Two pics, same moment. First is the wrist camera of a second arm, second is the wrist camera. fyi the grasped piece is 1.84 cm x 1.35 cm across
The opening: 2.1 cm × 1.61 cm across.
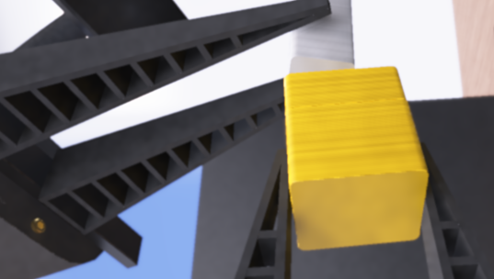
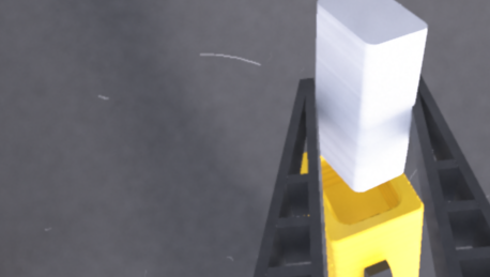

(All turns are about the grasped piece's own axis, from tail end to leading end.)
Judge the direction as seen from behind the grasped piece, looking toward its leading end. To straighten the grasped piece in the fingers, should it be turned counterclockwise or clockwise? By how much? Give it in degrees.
30.3 deg clockwise

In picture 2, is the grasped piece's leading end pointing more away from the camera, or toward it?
Away
